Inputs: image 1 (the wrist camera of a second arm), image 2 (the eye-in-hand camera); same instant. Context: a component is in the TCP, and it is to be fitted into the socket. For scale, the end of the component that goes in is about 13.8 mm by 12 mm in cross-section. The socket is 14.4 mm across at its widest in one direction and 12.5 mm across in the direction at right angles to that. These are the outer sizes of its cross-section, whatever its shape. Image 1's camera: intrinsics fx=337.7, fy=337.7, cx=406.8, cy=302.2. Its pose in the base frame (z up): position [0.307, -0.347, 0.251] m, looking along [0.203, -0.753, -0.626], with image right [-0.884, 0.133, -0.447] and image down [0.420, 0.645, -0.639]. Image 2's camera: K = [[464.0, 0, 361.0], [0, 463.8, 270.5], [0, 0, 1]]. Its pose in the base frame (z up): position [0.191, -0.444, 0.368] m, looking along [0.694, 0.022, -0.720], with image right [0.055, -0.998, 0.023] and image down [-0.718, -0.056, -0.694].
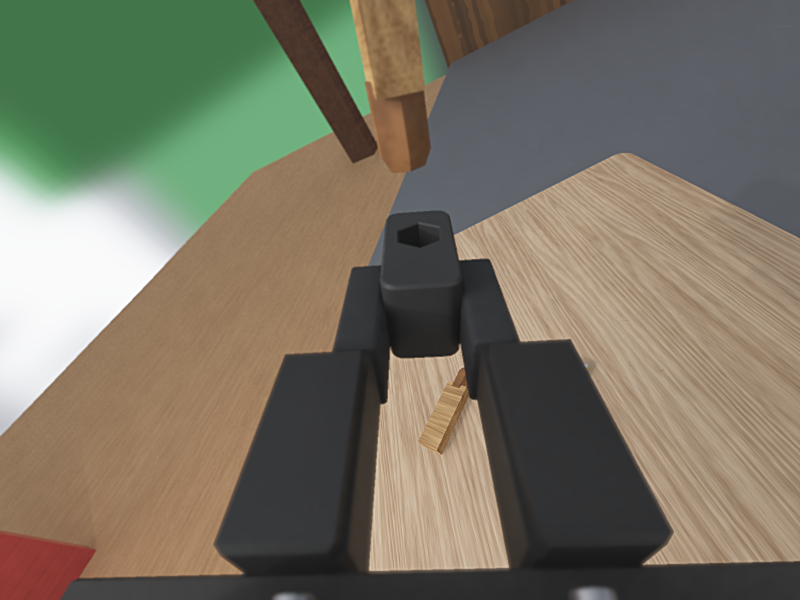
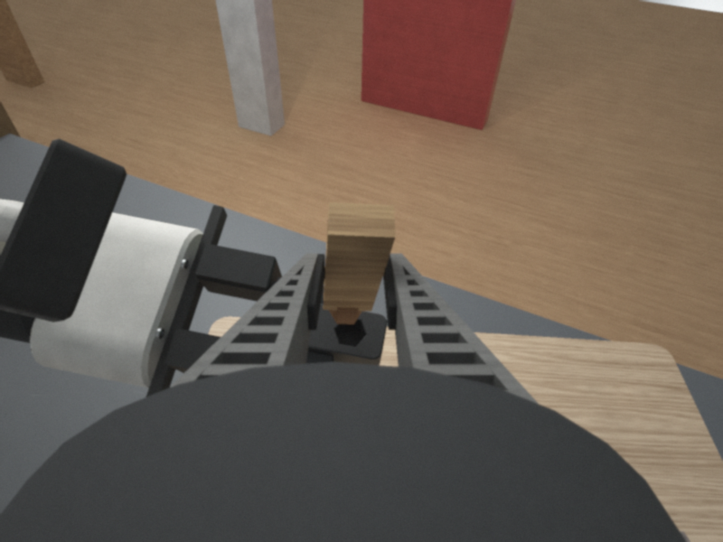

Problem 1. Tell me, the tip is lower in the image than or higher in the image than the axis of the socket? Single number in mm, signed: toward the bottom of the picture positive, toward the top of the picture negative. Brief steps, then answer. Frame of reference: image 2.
Tip at [344, 313], socket at [350, 331]
Gap along the axis ≈ 20.8 mm
Pushed straight in, it lands at [346, 326]
Its miss has a component of 5.4 px toward the top of the picture
Scale that way ≈ 2.17 px/mm
Offset = 5.4 / 2.17 = 2.5 mm
So: -2.5
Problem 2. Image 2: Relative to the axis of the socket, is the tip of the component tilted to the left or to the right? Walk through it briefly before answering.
Tip at [344, 313]
50 mm back along its center line: [355, 256]
If it were straight, that would be at [339, 267]
The difference has a component of 15.5 px to the right
At about 3.23 px/mm, that's 15.5 / 3.23 = 4.8 mm
Its back end leans asin(4.8 / 50) = 6° that way, so its tip points to the left
So: Left
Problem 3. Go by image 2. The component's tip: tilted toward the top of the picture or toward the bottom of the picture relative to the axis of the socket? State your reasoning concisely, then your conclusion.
Tip at [344, 313]
50 mm back along its center line: [355, 256]
If it were straight, that would be at [339, 267]
The difference has a component of 11.9 px toward the top of the picture
At about 2.98 px/mm, that's 11.9 / 2.98 = 4.0 mm
Its back end leans asin(4.0 / 50) = 5° that way, so its tip points toward the bottom of the picture
So: Down
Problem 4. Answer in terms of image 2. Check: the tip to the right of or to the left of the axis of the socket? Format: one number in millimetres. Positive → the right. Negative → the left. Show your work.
Tip at [344, 313], socket at [350, 331]
Gap along the axis ≈ 20.8 mm
Pushed straight in, it lands at [346, 326]
Its miss has a component of 4.0 px to the left
Scale that way ≈ 2.23 px/mm
Offset = 4.0 / 2.23 = 1.8 mm
So: -1.8
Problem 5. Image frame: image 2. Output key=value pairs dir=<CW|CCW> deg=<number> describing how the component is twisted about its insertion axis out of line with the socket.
dir=CCW deg=11
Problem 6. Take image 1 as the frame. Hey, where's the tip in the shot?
[407, 166]
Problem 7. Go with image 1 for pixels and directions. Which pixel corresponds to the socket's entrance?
[419, 234]
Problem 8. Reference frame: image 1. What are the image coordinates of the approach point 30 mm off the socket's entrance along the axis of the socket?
[412, 124]
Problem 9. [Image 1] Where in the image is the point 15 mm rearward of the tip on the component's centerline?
[395, 99]
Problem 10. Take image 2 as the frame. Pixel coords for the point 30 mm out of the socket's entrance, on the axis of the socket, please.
[348, 312]
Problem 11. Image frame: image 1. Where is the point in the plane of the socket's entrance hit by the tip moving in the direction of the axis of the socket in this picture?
[412, 238]
